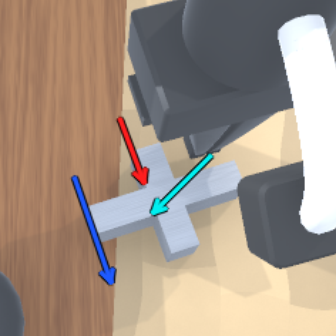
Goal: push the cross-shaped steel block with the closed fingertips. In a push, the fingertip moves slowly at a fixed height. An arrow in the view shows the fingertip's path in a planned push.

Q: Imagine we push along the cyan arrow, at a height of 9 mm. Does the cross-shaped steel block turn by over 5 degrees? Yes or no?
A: No
